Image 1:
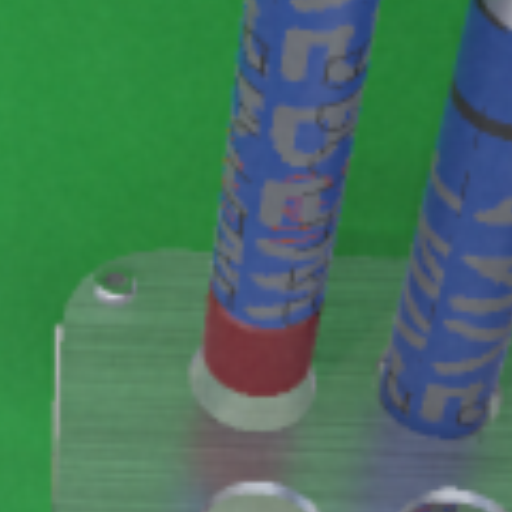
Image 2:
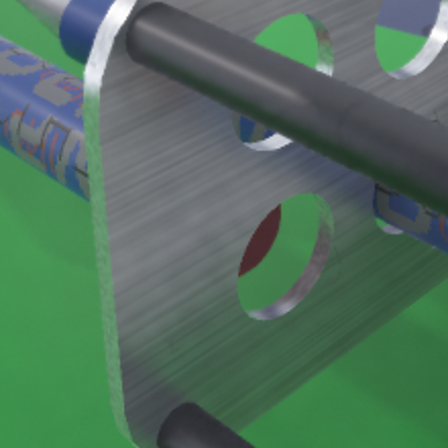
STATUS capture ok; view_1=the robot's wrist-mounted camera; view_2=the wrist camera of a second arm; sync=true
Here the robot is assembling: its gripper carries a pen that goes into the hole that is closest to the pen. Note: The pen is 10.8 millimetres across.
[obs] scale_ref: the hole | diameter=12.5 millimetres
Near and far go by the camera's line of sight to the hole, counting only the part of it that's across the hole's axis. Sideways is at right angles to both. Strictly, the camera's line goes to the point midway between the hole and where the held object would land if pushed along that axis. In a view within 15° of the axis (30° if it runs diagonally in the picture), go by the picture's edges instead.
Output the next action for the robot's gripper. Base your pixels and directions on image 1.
It's lined up and straight, so push it straight in.
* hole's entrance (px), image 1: [252, 378]
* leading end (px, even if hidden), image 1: [255, 358]
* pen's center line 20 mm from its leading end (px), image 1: [276, 225]
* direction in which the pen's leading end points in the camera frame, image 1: [0.01, 0.72, 0.69]
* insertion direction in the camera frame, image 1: [0.01, 0.72, 0.69]
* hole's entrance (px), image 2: [272, 248]
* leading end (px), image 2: [248, 233]
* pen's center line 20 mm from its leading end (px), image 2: [117, 157]
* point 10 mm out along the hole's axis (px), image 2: [201, 206]
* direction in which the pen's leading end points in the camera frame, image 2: [0.75, 0.27, -0.61]
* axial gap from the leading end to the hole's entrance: 0.0034 m
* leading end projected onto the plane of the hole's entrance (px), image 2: [272, 248]
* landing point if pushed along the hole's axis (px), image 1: [252, 378]
